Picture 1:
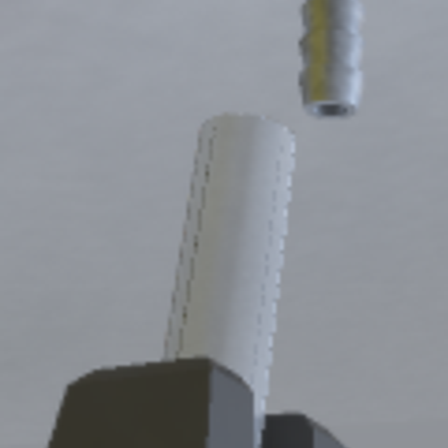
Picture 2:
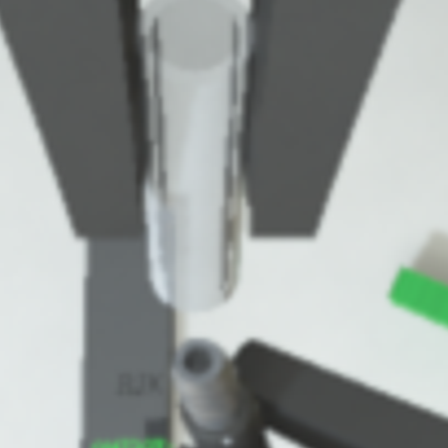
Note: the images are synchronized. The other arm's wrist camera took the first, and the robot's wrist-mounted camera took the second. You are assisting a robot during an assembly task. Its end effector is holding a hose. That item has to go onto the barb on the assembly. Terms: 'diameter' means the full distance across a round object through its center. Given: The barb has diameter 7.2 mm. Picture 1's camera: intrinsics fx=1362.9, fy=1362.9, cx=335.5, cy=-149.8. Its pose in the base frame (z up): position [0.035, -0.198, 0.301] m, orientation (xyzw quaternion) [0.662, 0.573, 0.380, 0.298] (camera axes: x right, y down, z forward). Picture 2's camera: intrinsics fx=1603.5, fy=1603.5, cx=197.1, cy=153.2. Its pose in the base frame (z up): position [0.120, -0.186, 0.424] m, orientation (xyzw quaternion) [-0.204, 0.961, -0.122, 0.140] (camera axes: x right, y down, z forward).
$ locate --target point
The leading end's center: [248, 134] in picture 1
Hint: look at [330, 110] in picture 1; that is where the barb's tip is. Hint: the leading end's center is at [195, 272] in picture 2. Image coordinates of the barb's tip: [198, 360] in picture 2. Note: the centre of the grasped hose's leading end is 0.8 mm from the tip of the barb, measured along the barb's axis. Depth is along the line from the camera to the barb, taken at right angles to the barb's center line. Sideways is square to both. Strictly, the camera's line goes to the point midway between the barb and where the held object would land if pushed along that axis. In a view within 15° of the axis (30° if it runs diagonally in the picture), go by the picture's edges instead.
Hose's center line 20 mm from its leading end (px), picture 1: [222, 318]
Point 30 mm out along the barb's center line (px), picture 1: [324, 416]
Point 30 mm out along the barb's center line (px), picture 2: [155, 258]
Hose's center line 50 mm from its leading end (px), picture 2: [195, 57]
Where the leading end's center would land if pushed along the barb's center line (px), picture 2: [196, 275]
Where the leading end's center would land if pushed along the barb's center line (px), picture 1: [248, 127]
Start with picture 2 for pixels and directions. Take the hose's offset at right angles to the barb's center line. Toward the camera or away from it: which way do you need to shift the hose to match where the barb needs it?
Toward
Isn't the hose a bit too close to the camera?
No
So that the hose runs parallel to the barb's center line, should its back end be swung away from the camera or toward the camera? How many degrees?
Away, 3°
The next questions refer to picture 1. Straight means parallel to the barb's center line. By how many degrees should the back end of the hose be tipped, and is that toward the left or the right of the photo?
4°, toward the right.
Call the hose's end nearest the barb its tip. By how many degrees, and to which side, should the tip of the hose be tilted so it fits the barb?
4° to the left
